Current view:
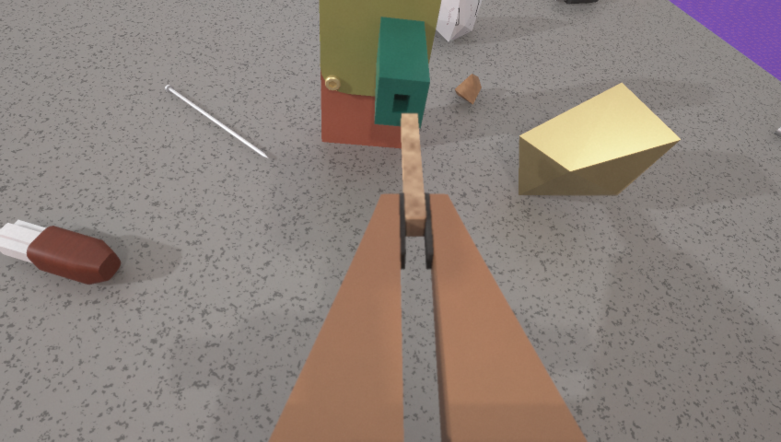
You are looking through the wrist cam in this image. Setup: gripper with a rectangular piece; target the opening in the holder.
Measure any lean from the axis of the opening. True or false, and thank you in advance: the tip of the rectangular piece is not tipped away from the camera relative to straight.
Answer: False

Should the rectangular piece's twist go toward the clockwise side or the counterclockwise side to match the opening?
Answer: clockwise

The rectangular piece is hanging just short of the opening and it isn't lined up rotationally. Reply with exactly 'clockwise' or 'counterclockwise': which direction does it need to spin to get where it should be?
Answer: clockwise

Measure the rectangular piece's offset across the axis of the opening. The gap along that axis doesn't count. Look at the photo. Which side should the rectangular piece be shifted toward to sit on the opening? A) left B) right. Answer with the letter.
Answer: A

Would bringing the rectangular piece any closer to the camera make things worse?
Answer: Yes

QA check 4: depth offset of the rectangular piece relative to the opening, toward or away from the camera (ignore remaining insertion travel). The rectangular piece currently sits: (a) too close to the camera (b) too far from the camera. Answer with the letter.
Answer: a
